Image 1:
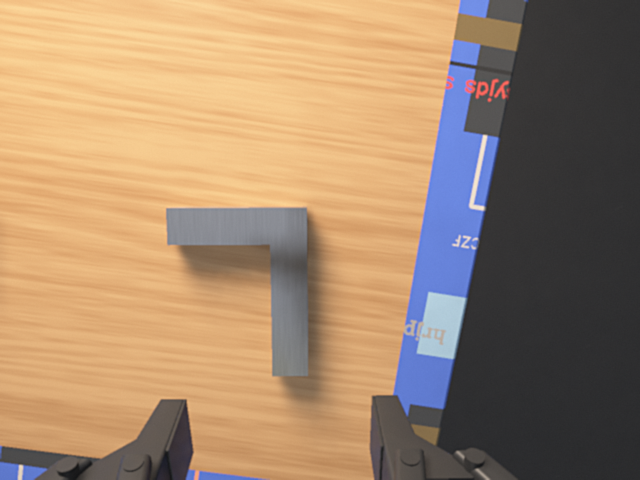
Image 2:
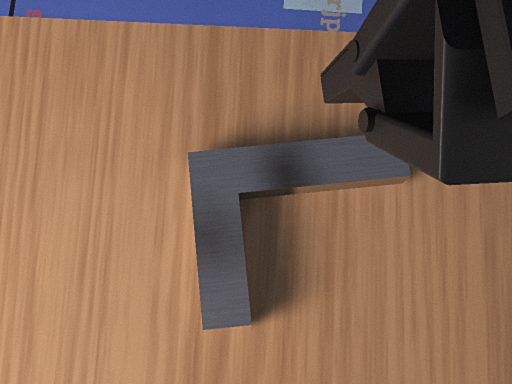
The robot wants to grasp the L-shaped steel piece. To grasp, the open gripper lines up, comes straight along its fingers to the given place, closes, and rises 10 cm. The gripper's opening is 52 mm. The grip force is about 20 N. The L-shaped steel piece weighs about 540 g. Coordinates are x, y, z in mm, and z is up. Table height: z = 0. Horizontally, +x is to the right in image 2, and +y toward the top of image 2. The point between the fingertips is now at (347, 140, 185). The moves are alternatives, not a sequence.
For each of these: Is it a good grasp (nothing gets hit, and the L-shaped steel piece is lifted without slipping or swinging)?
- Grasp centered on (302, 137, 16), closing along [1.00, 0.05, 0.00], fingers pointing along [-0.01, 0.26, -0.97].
No.
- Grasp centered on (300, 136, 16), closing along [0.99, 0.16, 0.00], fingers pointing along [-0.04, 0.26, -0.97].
No.
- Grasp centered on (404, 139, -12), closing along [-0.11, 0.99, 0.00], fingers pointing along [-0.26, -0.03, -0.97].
No.
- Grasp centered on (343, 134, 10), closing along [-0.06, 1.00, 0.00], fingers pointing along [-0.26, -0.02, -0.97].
Yes.
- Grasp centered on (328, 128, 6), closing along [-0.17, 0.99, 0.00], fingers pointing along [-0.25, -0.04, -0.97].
Yes.
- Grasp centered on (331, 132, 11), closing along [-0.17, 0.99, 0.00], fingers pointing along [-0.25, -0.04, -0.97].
Yes.
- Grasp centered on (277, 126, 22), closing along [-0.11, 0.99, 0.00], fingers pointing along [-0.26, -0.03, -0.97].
No.
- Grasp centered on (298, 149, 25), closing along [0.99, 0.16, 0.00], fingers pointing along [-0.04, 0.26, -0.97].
No.
